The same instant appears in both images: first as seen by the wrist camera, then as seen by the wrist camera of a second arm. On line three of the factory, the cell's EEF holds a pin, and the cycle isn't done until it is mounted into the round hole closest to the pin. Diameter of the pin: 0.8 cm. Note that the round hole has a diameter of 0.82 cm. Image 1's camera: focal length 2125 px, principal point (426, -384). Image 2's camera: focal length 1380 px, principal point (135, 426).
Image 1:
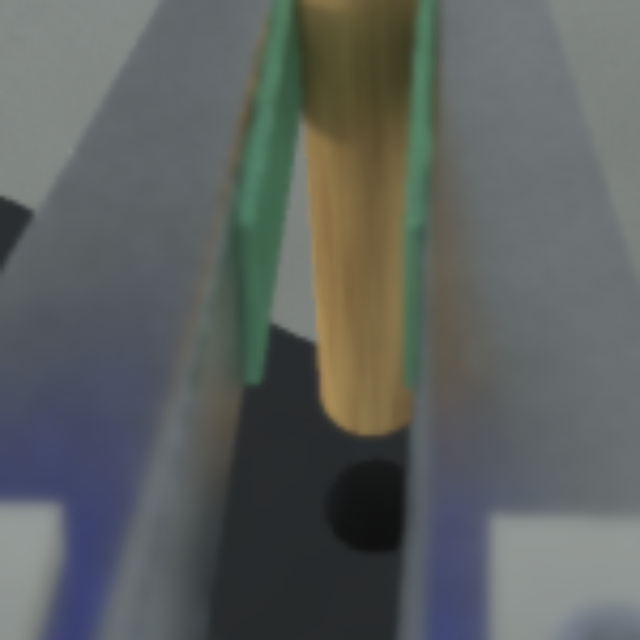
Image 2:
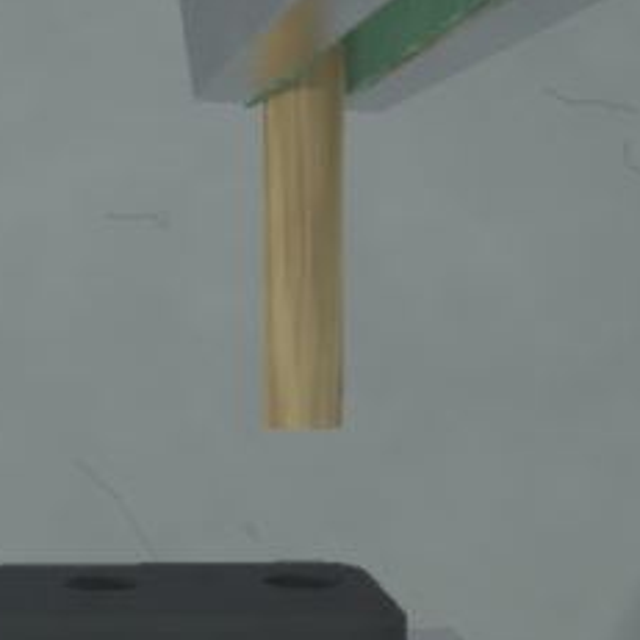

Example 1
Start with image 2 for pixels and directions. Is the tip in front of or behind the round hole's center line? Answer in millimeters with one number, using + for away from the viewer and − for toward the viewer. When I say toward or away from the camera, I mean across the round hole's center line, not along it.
0.0
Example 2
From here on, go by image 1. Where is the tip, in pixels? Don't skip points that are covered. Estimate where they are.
(372, 388)
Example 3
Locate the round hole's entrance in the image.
(376, 503)
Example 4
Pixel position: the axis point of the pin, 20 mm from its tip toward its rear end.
(366, 221)
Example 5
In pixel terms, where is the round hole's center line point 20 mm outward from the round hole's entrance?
(371, 355)
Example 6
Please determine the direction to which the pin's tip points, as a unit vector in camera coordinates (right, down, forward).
[0.01, 0.81, 0.59]
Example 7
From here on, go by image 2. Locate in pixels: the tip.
(302, 426)
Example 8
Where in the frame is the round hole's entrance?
(302, 579)
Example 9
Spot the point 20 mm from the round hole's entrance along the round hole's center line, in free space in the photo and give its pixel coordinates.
(303, 384)
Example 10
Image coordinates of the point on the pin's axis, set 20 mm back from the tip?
(303, 226)
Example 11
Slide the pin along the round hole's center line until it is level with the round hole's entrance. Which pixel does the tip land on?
(302, 579)
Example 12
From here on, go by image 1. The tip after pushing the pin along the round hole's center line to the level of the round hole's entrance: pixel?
(376, 503)
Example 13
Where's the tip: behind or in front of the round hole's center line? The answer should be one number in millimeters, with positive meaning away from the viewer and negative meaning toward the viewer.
0.0
